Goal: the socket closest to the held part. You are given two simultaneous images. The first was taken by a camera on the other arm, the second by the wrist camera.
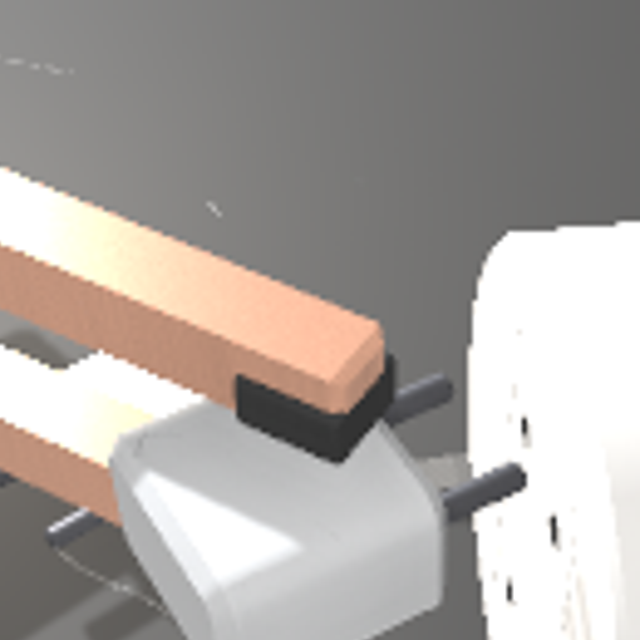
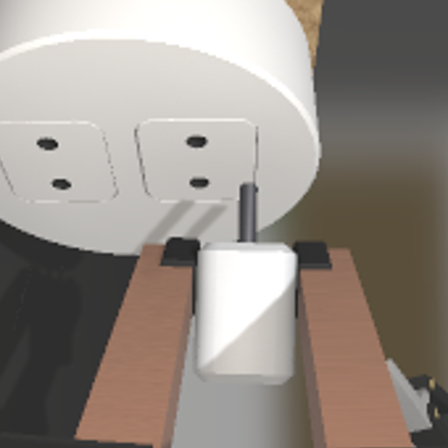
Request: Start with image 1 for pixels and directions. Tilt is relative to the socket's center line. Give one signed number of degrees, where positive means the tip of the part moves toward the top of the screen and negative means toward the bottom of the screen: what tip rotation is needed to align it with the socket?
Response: -17

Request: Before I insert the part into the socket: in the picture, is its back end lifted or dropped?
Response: Dropped

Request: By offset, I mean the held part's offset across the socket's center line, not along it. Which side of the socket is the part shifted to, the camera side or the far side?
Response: The camera side, 10 mm.

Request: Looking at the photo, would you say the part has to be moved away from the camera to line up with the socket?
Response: Yes

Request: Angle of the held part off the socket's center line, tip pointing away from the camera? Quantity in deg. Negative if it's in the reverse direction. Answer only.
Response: 12

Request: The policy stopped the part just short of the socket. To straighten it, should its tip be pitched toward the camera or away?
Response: Its tip should be pitched toward the camera.

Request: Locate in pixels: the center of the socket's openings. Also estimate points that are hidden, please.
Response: (540, 481)

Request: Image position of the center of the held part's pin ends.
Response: (483, 428)

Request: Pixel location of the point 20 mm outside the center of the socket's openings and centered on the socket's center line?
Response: (402, 496)

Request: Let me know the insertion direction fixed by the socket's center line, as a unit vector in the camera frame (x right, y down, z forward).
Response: [0.97, -0.11, 0.20]

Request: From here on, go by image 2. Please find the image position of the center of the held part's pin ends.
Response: (247, 192)

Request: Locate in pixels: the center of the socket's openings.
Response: (198, 163)

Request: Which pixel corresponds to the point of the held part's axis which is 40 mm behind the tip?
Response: (243, 349)

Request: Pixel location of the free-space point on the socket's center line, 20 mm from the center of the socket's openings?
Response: (197, 229)

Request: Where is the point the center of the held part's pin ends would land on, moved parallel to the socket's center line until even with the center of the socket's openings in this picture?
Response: (247, 163)

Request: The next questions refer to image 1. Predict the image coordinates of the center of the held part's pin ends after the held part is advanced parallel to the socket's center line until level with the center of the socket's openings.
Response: (547, 421)

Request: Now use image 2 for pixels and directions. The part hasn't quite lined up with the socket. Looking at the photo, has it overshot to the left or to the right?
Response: It has overshot to the right.

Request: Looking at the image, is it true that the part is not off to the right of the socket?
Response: No

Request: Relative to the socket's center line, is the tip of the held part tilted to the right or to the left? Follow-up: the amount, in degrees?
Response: Right, 3°

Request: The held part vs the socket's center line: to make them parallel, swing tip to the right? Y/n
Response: No
